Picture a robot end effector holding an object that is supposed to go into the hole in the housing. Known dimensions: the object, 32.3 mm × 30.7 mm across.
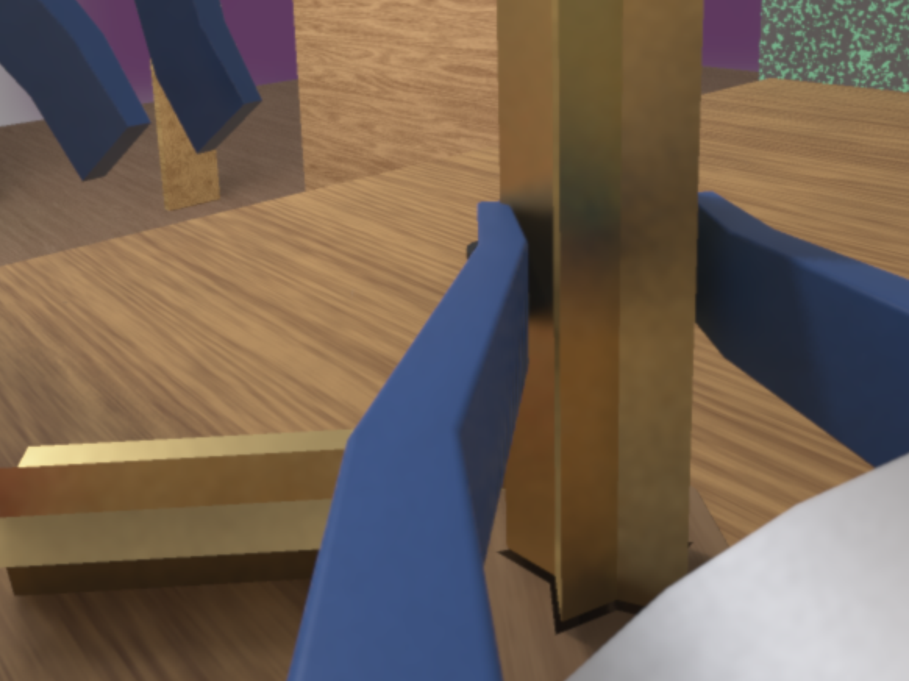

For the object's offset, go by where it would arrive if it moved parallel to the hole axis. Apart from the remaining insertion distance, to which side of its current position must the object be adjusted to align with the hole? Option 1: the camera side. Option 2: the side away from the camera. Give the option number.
2

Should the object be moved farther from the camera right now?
Yes
